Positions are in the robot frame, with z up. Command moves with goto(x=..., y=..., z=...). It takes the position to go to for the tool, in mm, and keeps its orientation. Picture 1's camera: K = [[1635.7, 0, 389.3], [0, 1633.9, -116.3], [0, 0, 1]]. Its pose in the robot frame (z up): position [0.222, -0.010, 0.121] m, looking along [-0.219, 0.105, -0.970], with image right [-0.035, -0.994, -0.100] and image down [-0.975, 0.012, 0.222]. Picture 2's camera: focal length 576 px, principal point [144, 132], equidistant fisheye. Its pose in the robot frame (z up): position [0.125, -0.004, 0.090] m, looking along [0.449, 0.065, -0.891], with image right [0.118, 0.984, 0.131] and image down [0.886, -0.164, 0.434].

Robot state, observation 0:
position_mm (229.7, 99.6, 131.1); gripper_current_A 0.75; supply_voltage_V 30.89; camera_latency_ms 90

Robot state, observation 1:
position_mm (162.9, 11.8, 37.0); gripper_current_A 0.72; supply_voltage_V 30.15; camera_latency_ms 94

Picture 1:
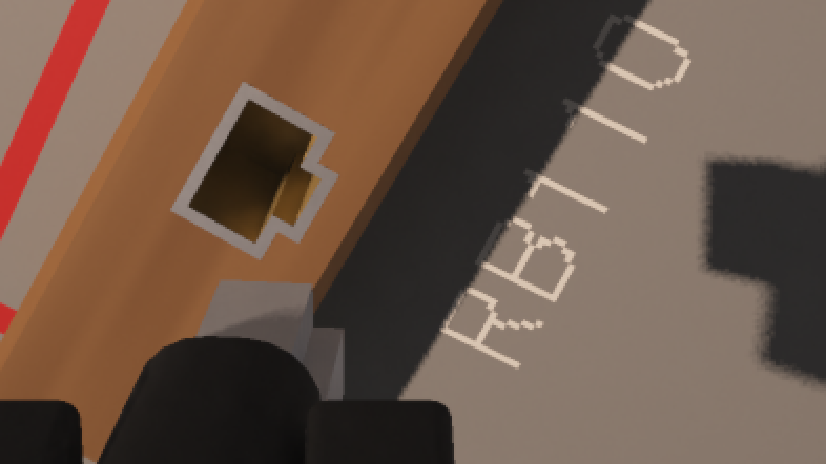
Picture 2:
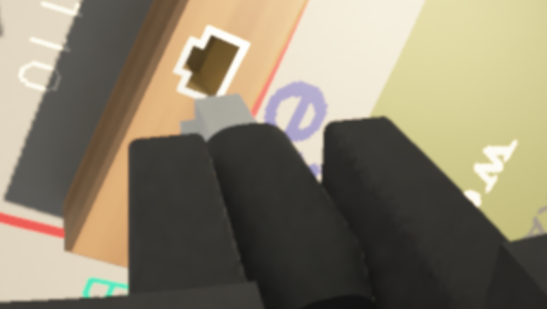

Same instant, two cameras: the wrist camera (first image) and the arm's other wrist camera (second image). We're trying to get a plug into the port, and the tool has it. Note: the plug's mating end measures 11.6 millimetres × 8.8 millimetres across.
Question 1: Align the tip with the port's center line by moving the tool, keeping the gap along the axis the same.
goto(x=164.5, y=18.3, z=37.0)
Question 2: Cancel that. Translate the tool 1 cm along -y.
goto(x=162.9, y=1.8, z=37.0)
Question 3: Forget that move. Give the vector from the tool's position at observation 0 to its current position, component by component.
(-66.8, -87.8, -94.1)
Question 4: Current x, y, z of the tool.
(162.9, 11.8, 37.0)
